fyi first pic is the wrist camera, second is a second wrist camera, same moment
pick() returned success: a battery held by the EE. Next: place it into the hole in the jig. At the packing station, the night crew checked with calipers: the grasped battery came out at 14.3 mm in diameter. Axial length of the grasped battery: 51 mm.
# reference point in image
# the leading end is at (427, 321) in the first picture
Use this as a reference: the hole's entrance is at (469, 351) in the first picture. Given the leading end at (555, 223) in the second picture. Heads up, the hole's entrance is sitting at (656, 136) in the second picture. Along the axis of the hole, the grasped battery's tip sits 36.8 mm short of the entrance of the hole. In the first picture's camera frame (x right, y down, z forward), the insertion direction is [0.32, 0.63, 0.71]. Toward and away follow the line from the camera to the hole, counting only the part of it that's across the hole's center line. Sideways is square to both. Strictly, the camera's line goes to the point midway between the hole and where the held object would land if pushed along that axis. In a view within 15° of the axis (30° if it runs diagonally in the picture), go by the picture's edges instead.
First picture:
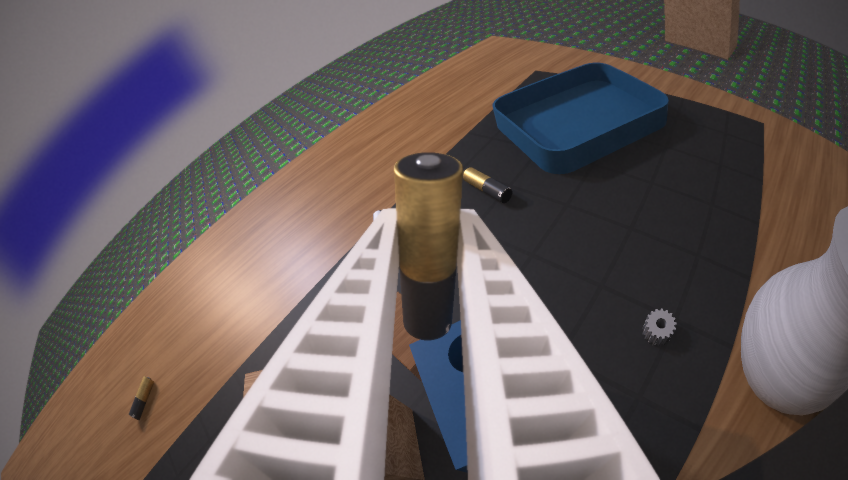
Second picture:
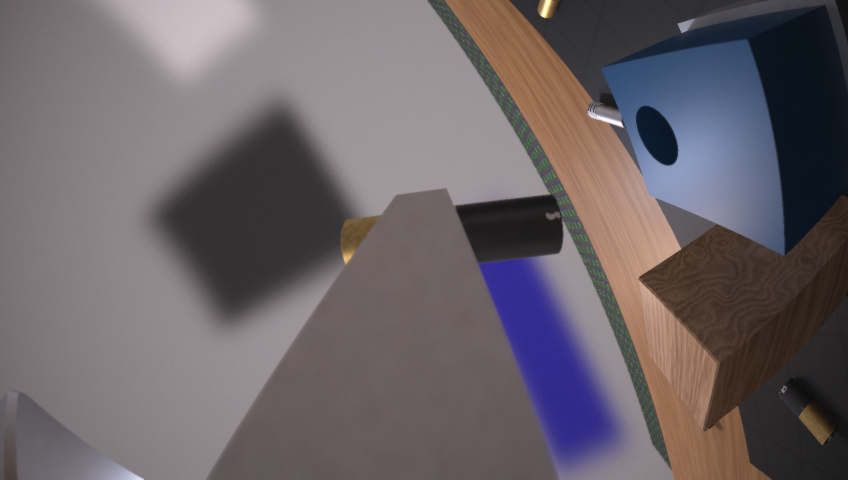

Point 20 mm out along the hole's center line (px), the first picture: (457, 329)
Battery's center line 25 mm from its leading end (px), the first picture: (428, 257)
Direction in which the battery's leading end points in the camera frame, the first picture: [0.00, 0.79, 0.61]
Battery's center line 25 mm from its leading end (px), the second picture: (451, 236)
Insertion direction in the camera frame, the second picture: [0.87, -0.47, -0.15]
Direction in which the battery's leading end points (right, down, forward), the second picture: [0.99, -0.12, -0.11]
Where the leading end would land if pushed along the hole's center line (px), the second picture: (669, 158)
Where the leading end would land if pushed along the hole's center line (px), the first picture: (457, 364)
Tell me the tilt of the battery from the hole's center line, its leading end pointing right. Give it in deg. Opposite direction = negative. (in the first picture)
-21
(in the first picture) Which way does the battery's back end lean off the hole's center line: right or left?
Right
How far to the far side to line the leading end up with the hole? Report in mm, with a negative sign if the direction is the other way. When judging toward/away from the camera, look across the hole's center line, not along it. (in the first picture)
2
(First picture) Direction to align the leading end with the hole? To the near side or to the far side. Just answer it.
Far side
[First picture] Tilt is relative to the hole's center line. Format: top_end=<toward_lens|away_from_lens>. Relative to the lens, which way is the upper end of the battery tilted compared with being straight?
top_end=away_from_lens
